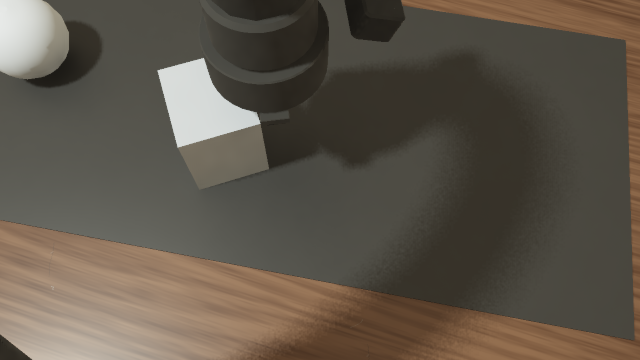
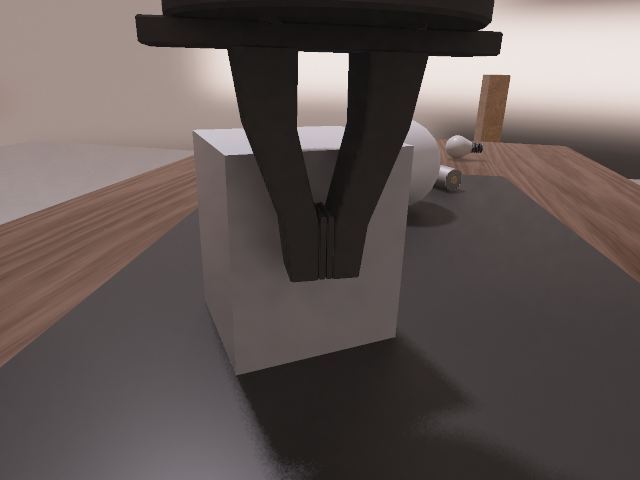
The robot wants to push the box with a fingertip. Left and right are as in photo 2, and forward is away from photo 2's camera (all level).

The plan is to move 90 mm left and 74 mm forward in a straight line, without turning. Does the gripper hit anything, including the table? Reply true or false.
true
